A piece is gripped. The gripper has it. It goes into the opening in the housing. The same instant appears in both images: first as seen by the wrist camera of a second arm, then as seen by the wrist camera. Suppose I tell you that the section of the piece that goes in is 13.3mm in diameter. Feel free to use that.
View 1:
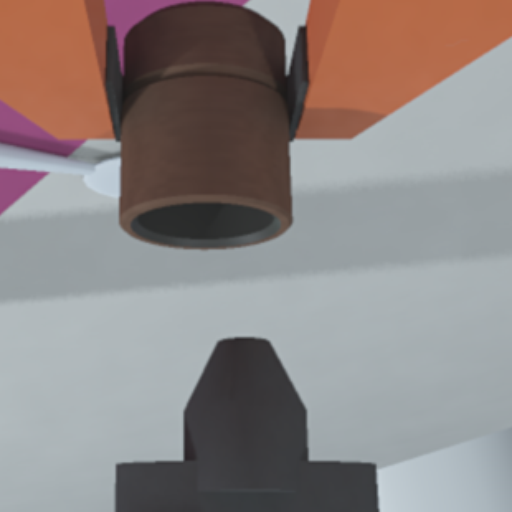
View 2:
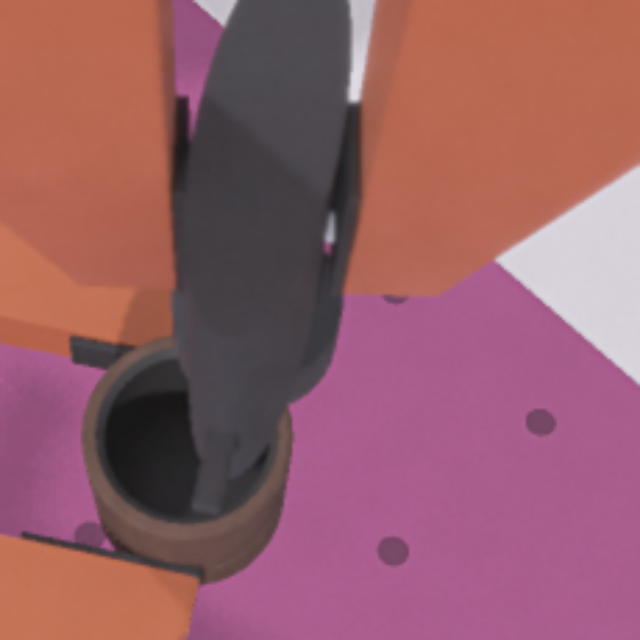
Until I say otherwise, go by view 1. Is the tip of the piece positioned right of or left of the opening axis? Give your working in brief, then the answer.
Leading end at (243, 342), opening at (205, 226)
Gap along the axis ≈ 11.8 mm
Pushed straight in, it lands at (241, 239)
Its miss has a component of 35.5 px right
Scale that way ≈ 8.83 px/mm
Offset = 35.5 / 8.83 = 4.0 mm
=> right
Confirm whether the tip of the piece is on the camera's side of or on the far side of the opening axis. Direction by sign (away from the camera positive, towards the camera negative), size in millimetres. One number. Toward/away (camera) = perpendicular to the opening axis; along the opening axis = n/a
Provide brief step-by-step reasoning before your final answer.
View 1: leading end at (243, 342), opening at (205, 226)
View 2: leading end at (252, 361), opening at (187, 433)
Let g be the gap along the axis, d the offset away from view 1's camera, and s the offset to the right in view 1
s ≈ 4.0 mm
In view 1 it looks 12.8 mm out along the axis: 0.95 g + 0.3 d - 0.01 s = 12.8
In view 2 it looks 5.9 mm across the axis (right is positive): 0.98 d + 0.22 s = 5.9
Solving: g = 11.9 mm, d = 5.1 mm
=> 5.1
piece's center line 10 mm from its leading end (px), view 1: (245, 435)
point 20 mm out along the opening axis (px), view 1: (206, 411)
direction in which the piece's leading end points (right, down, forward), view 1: [0.00, -0.92, 0.39]
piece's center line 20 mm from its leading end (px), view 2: (258, 279)
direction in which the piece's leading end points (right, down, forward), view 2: [-0.02, 0.36, 0.93]
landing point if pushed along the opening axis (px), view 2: (250, 400)
